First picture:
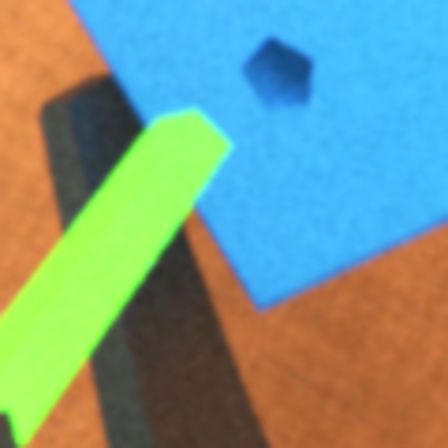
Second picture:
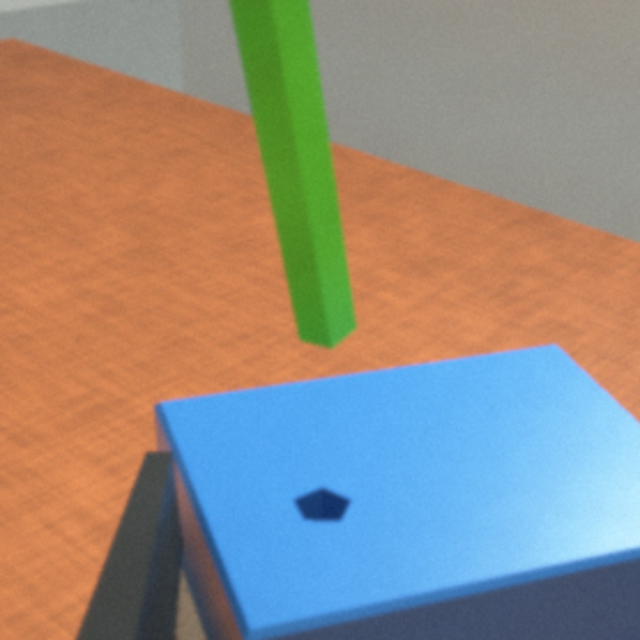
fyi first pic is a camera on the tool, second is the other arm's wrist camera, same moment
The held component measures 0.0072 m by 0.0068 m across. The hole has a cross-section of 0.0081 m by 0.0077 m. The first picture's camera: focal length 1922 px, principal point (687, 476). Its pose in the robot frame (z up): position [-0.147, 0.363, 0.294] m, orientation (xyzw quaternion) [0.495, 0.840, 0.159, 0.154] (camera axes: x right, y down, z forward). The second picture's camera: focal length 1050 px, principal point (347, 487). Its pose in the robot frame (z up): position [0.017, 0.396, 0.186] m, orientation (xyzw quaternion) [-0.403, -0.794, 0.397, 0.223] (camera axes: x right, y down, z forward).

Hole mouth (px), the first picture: (279, 75)
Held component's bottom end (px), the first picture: (192, 142)
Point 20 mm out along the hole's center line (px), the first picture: (217, 124)
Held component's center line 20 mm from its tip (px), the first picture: (100, 269)
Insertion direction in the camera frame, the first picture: [0.10, -0.42, 0.90]
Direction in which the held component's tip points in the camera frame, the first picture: [0.20, -0.66, 0.72]
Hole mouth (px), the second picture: (322, 505)
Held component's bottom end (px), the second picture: (326, 328)
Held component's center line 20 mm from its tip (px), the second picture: (302, 191)
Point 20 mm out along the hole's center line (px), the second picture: (325, 377)
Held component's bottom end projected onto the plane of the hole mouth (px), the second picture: (322, 504)
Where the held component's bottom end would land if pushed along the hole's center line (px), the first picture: (278, 74)
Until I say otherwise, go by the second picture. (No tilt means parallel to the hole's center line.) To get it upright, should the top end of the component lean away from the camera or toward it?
away
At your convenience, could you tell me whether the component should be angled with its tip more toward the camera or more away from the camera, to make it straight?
Toward
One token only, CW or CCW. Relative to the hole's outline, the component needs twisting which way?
CCW
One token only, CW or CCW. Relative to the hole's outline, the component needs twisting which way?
CCW
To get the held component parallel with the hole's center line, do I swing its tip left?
Yes
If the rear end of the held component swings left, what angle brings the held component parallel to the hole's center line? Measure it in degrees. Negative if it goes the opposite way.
-8
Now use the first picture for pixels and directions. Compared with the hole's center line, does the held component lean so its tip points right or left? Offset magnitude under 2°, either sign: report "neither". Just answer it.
Right
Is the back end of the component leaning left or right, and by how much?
Left, 6°
